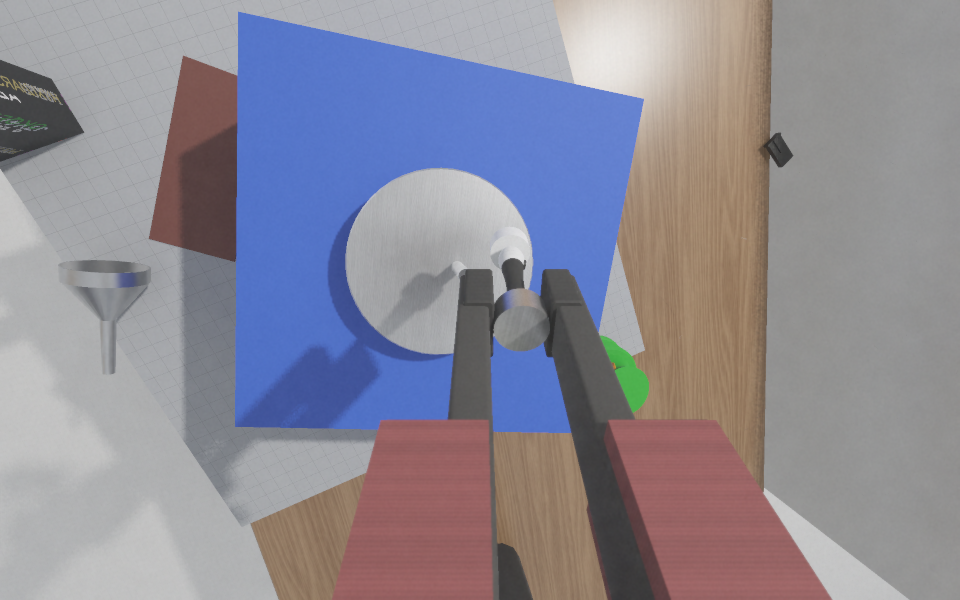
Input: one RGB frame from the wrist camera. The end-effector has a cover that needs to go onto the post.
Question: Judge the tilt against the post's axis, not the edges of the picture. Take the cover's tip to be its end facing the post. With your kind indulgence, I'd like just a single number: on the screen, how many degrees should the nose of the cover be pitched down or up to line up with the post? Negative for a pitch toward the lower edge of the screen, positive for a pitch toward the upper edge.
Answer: -19°
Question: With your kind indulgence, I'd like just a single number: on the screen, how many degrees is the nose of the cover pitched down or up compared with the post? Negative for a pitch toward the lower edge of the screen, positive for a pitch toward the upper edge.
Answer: +19°
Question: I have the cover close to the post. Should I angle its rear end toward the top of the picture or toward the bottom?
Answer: Top
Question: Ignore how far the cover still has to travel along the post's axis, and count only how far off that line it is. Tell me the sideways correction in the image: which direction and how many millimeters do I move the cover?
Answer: Left, 16 mm
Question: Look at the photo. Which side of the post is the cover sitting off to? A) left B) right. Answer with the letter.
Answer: B
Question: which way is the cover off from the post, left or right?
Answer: right
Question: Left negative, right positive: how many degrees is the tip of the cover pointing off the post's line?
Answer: 10°
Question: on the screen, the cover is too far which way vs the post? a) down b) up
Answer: b
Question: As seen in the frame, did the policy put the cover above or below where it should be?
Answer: Above
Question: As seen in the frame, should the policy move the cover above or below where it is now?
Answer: Below
